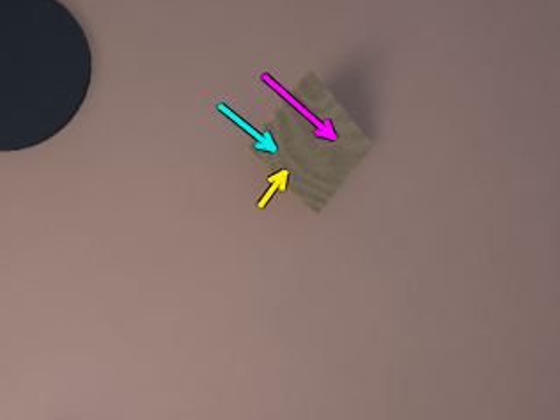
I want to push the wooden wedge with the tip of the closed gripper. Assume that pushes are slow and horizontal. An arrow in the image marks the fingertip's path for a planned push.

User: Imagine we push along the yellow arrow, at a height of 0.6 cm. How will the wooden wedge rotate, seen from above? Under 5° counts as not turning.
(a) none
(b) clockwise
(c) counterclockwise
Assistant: a
